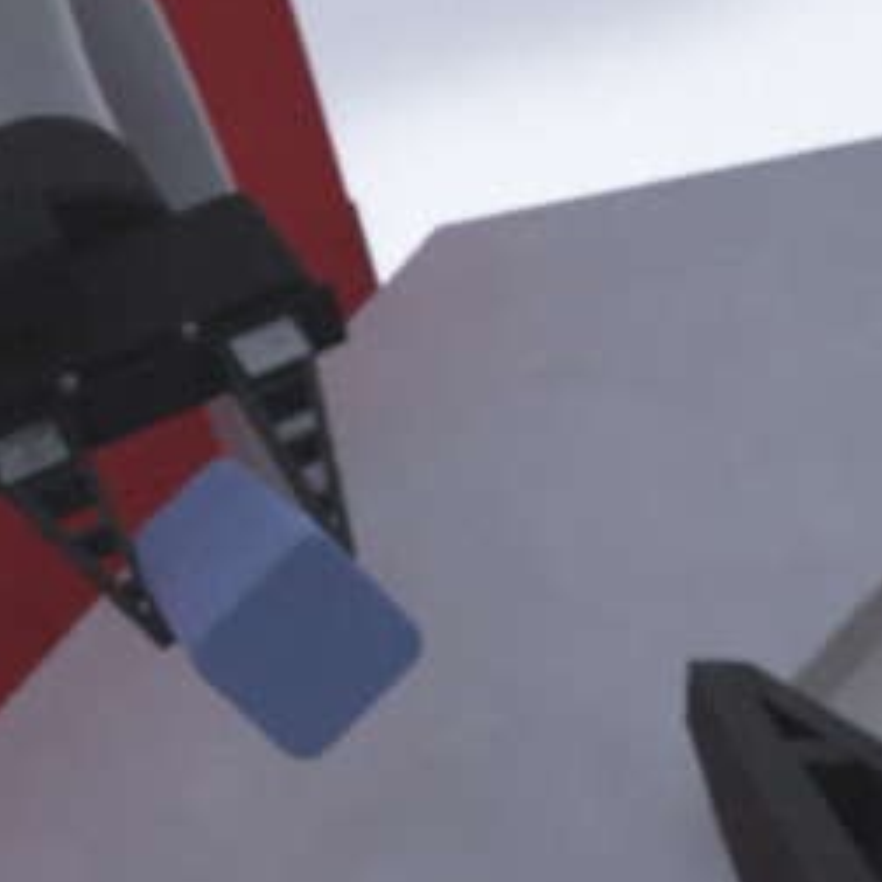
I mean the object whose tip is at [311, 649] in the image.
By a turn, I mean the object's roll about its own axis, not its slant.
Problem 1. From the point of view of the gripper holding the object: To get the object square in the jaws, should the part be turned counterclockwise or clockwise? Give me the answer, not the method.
Counterclockwise

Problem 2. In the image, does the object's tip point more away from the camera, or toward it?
Toward
